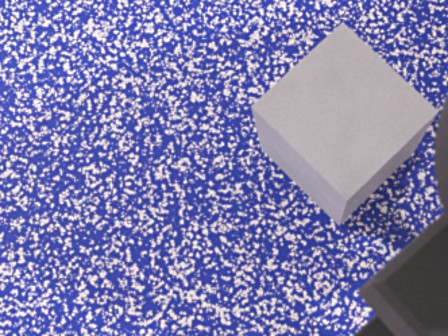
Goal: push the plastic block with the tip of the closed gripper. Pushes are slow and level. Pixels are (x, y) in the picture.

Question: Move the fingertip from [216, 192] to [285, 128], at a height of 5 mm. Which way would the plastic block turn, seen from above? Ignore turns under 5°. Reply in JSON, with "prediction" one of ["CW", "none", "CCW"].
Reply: {"prediction": "CW"}
